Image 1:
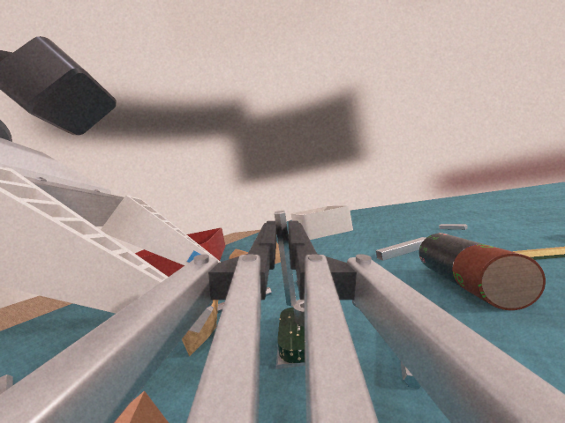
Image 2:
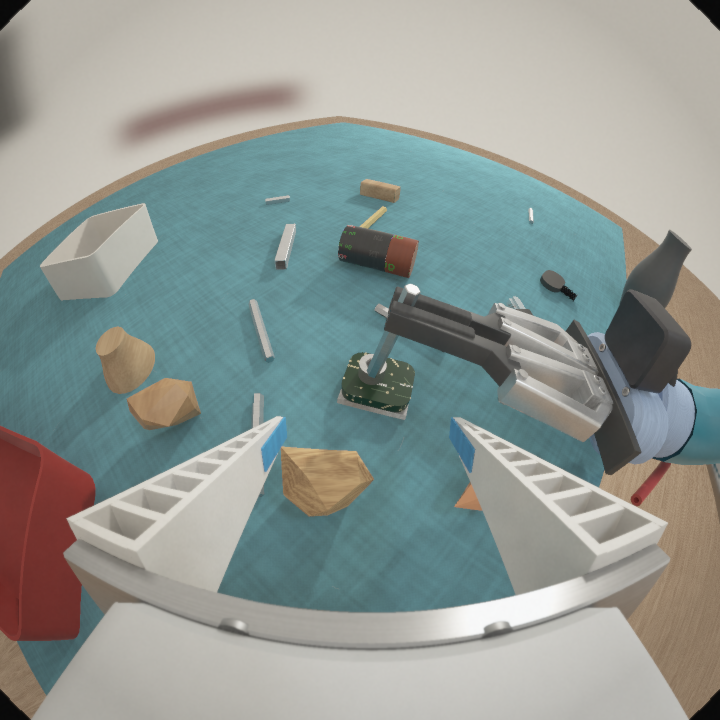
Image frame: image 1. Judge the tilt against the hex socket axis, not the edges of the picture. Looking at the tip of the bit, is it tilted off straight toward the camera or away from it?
Away
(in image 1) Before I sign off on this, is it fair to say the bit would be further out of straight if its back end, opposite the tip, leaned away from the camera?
No
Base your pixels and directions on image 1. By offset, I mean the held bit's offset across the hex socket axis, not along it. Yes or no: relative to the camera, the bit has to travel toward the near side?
No
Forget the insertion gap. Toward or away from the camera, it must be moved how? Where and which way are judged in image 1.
Away from the camera
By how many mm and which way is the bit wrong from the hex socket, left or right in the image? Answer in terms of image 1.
8.6 mm left
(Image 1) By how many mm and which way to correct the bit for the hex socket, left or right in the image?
8.6 mm right
